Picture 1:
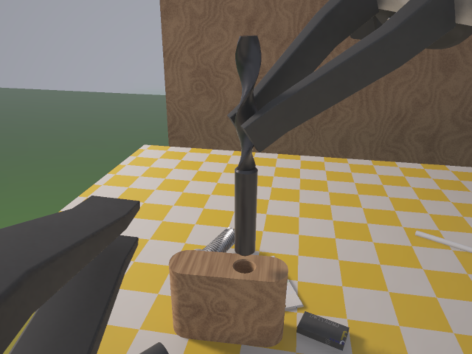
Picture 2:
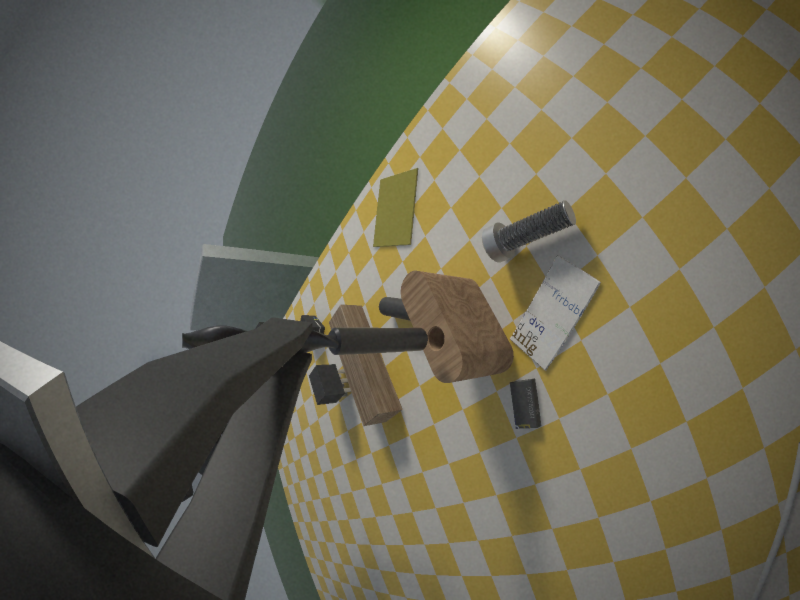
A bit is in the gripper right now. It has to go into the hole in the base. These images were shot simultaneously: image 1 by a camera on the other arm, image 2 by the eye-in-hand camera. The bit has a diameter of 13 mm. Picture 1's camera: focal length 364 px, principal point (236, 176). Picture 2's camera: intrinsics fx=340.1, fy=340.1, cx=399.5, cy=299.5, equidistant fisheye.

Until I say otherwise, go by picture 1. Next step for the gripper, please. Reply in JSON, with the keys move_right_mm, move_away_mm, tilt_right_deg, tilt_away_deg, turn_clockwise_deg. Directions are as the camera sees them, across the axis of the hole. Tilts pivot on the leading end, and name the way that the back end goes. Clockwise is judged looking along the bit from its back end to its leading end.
{"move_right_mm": 0.0, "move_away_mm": 0.0, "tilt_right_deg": 0, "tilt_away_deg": 1, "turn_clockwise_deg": 0}
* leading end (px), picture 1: (244, 251)
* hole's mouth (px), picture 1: (244, 265)
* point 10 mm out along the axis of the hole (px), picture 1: (244, 252)
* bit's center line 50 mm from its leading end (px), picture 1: (246, 177)
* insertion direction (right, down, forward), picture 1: [-0.01, 0.92, 0.40]
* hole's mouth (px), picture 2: (435, 338)
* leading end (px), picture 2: (421, 339)
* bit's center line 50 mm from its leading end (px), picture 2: (343, 341)
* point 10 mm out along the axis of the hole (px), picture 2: (423, 339)
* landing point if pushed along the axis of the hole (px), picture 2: (435, 338)
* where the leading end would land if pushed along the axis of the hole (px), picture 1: (244, 265)
